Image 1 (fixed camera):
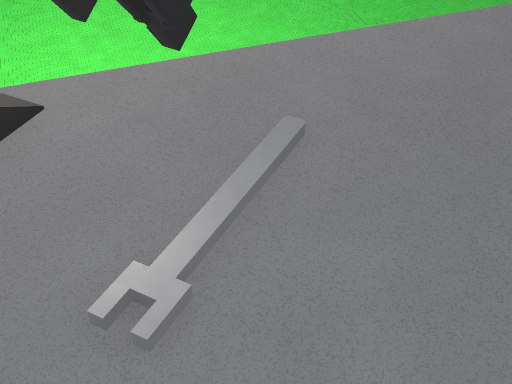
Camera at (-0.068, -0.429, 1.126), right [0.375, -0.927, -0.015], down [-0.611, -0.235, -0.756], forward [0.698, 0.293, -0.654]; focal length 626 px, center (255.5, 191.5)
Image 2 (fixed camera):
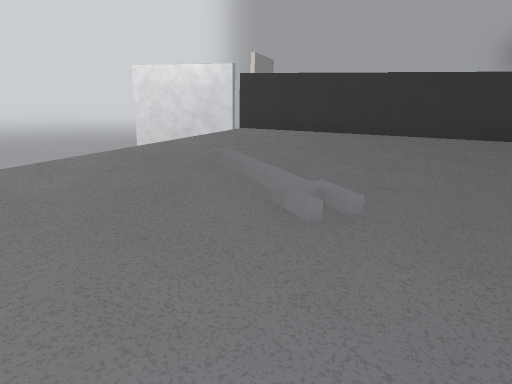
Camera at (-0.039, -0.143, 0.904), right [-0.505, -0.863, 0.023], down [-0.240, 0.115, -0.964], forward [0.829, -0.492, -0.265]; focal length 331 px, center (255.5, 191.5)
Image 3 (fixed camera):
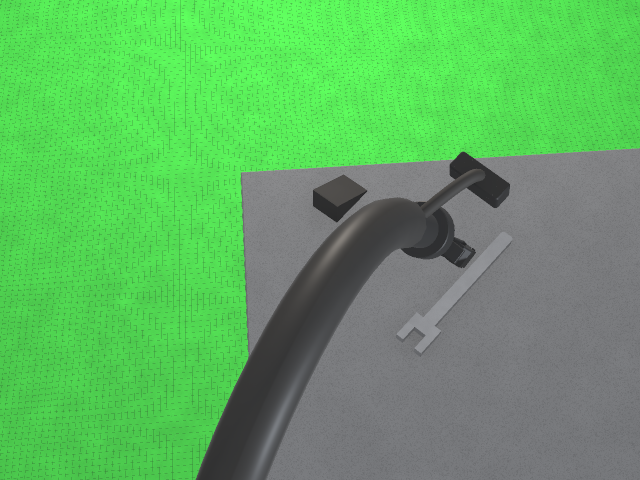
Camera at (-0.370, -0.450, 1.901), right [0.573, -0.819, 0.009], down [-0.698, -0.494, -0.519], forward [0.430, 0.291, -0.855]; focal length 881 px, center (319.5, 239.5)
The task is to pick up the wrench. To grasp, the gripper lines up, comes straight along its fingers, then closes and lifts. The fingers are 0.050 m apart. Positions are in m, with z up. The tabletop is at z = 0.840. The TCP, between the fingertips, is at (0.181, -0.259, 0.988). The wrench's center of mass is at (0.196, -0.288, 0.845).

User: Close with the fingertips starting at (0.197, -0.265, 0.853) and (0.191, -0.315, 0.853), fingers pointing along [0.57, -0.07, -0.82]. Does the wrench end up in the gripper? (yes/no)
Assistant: yes
